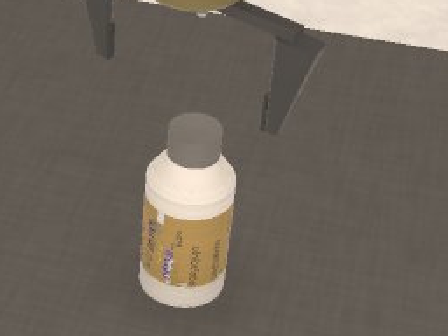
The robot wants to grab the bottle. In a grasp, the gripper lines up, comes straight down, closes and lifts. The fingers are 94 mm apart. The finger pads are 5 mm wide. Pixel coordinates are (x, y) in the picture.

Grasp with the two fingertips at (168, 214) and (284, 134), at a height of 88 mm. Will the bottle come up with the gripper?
No.
